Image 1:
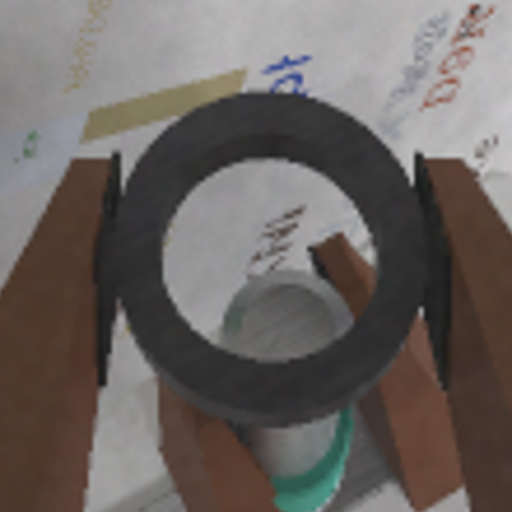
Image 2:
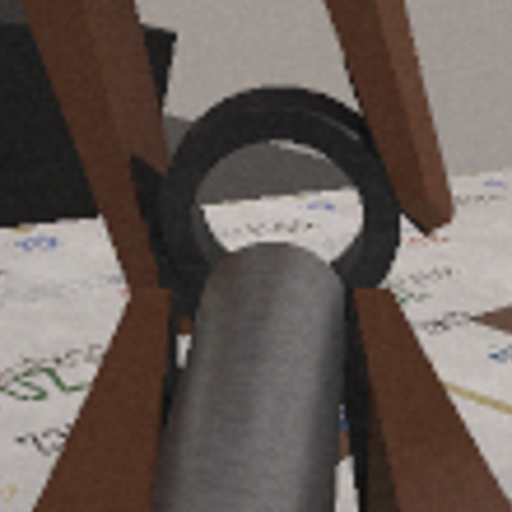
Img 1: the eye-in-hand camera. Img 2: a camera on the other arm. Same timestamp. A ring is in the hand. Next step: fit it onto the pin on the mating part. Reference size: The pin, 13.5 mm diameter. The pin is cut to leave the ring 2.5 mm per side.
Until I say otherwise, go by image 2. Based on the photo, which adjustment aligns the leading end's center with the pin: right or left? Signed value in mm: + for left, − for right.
-1.2
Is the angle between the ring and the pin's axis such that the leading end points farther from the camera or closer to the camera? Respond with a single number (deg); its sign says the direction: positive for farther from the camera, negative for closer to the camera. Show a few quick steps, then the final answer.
Leading end at [278, 222]
10 mm back along its center line: [285, 185]
If it were straight, that would be at [285, 186]
The difference has a component of 0.7 px closer to the camera
At about 8.23 px/mm, that's 0.7 / 8.23 = 0.1 mm
Its back end leans asin(0.1 / 10) = 1° that way, so its leading end points farther from the camera
Final answer: 1
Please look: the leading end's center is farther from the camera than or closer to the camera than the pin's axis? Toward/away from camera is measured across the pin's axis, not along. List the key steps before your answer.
Image 2: leading end at [278, 222], pin at [276, 299]
Image 1: leading end at [268, 264], pin at [288, 333]
Let g be the gap along the axis, d the offset away from image 2's camera, and s the offset to the right in image 2
s ≈ -1.2 mm
In image 2 it looks 7.8 mm out along the axis: 0.46 g - 0.89 d - 0.01 s = 7.8
In image 1 it looks 5.3 mm out along the axis: 0.22 g + 0.7 d + 0.68 s = 5.3
Solving: g = 21.0 mm, d = 2.1 mm
Final answer: farther
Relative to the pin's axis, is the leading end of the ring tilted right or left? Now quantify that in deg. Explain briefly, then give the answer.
Leading end at [278, 222]
10 mm back along its center line: [285, 185]
If it were straight, that would be at [285, 186]
The difference has a component of 0.0 px left
At about 8.82 px/mm, that's 0.0 / 8.82 = 0.0 mm
Its back end leans asin(0.0 / 10) = 0° that way
Final answer: 0°
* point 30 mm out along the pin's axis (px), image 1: [296, 245]
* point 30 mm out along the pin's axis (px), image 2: [298, 174]
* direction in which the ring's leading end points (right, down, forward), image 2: [-0.11, 0.21, -0.97]
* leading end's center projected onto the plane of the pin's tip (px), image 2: [260, 317]
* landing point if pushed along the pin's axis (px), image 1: [266, 323]
